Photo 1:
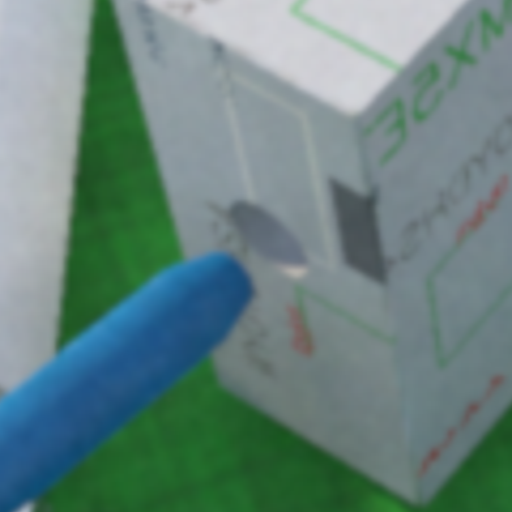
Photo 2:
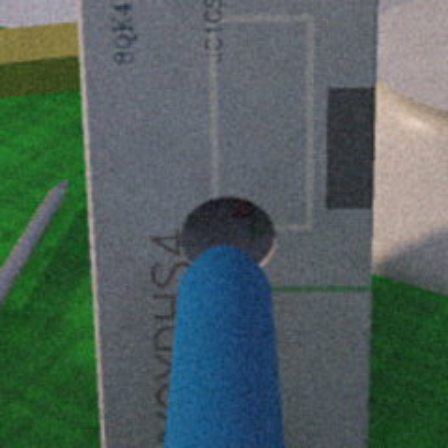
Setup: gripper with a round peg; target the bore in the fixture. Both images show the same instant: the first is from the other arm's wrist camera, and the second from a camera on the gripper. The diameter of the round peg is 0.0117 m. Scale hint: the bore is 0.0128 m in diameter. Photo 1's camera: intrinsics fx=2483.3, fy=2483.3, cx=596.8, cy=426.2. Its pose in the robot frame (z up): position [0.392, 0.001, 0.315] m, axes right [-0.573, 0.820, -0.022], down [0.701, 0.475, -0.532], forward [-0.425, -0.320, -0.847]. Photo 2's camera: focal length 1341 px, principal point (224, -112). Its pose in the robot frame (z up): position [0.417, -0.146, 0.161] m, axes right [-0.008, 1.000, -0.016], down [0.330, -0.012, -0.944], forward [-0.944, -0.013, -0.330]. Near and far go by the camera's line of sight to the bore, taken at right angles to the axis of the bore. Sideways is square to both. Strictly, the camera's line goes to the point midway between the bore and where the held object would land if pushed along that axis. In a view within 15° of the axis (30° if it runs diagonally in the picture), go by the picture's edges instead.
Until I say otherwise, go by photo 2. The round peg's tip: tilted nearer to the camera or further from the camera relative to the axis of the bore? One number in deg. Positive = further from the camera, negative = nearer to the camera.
14
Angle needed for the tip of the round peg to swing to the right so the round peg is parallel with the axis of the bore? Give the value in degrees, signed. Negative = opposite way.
0
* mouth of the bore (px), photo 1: (268, 238)
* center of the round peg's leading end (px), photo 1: (229, 277)
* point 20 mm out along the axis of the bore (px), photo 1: (169, 344)
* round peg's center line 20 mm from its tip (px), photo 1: (125, 362)
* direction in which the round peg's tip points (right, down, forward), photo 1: [0.55, -0.56, 0.62]
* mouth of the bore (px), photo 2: (228, 238)
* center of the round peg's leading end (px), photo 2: (224, 275)
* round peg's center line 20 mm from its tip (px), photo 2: (224, 341)
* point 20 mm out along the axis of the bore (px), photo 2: (227, 333)
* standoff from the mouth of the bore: 0.0075 m
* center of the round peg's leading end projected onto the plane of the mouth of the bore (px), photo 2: (224, 241)
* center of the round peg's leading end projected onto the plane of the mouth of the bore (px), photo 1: (266, 238)
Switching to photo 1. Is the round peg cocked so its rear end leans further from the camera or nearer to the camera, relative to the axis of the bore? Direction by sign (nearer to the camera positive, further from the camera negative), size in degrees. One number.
12
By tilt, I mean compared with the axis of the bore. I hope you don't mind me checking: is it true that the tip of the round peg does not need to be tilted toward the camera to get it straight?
No
